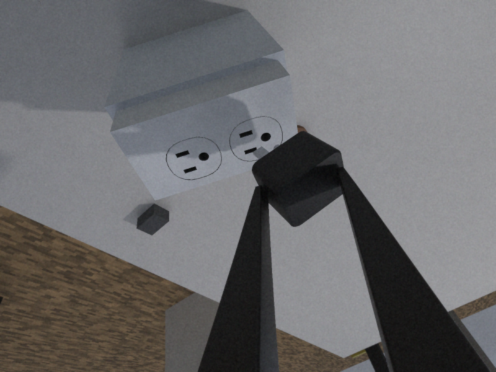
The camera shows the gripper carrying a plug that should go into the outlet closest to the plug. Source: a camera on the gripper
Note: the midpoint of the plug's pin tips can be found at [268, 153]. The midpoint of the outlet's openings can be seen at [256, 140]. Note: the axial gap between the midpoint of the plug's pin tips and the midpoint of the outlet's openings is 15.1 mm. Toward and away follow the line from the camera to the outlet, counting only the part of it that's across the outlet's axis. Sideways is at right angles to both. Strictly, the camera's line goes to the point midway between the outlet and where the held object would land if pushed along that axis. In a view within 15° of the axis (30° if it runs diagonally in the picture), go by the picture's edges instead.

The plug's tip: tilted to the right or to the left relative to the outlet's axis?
Left
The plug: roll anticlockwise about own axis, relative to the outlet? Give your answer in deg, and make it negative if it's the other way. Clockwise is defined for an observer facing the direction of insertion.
+6.9
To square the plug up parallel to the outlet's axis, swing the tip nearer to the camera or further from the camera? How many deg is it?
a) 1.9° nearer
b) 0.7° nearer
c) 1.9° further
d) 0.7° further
a
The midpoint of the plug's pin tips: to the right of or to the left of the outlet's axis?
Right
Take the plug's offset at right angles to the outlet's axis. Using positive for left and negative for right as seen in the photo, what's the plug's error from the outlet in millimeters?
-3.2 mm
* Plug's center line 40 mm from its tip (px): [312, 187]
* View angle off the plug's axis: 40.4°
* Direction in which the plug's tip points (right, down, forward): [-0.46, -0.48, 0.75]
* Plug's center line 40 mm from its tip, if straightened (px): [289, 202]
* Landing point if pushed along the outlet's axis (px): [261, 139]
